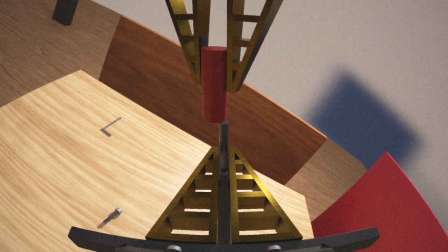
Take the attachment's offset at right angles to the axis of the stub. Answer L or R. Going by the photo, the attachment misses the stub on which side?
L

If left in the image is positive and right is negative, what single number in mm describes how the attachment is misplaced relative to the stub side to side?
+5.1 mm

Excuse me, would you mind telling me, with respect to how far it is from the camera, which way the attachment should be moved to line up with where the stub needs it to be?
Nearer the camera

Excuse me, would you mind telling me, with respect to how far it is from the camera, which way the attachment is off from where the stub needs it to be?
Too far from the camera

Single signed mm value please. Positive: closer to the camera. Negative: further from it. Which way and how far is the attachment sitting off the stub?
-2.0

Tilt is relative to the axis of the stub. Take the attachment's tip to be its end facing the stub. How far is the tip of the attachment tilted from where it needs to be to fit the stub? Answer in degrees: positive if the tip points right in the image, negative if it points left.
-2°
